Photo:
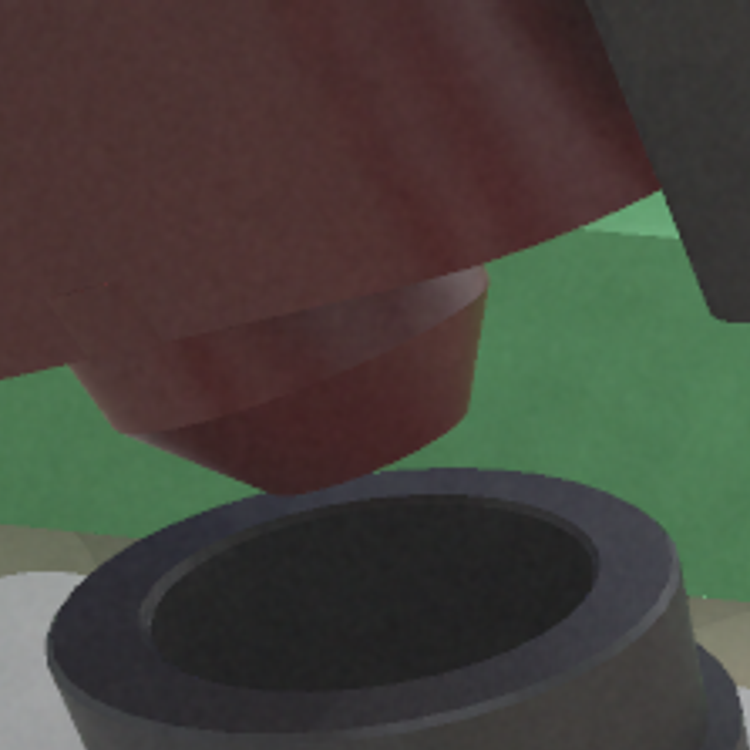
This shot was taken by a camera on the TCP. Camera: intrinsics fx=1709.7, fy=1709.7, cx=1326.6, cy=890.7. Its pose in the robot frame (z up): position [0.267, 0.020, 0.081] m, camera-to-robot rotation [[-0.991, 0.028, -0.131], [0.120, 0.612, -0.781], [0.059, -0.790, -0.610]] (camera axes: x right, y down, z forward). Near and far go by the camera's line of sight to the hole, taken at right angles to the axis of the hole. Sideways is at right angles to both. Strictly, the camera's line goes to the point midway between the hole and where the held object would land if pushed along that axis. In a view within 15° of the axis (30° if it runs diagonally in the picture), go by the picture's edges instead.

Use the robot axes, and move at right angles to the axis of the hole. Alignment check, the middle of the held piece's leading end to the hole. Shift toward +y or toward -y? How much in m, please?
0.0029 m +y
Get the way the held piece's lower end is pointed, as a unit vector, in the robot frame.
[-0.31, 0.04, -0.95]
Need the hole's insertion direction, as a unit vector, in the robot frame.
[0.00, 0.00, -1.00]
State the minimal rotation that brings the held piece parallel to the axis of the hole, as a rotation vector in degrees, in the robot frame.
[-3, -18, 0]
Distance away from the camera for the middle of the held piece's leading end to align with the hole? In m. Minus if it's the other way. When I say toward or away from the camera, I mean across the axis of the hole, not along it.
-0.0025
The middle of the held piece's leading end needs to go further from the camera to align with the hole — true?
no
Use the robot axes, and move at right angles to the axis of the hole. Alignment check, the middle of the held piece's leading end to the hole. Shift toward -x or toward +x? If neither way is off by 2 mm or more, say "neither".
neither
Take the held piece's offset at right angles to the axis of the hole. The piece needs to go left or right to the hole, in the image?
Left
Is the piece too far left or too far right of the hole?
right
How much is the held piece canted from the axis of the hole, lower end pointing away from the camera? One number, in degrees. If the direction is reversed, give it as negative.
-9
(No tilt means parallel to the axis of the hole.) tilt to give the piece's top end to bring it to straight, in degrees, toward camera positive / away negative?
+9°
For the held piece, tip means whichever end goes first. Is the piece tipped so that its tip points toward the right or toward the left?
Its tip points toward the right.
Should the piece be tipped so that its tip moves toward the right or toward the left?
Its tip should move toward the left.
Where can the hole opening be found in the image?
(379, 583)
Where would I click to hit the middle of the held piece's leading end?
(369, 446)
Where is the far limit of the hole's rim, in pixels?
(355, 503)
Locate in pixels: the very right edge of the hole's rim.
(588, 548)
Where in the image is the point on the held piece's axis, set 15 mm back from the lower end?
(192, 166)
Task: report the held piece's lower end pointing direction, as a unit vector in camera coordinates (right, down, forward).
[0.25, 0.77, 0.59]
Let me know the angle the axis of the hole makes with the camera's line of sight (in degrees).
64
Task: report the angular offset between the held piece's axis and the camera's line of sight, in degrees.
78
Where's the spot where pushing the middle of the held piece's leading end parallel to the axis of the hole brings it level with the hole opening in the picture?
(403, 559)
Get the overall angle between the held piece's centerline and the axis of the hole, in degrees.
18
